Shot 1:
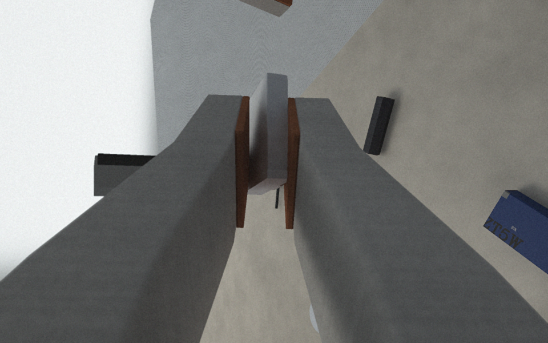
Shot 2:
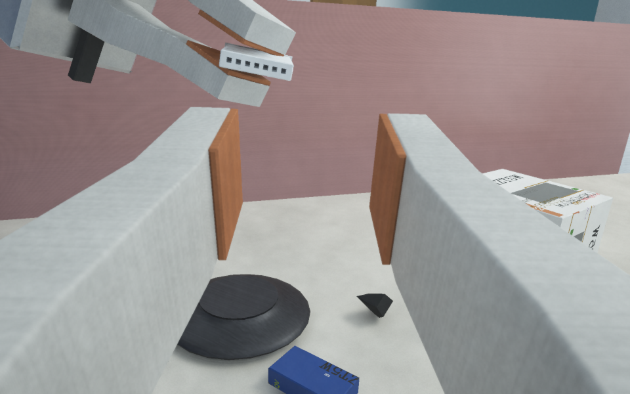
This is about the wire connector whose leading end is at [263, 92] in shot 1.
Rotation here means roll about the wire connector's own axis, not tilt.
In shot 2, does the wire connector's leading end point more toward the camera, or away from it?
toward
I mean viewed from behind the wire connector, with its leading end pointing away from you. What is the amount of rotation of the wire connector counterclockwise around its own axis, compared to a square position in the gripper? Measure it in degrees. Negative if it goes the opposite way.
-16
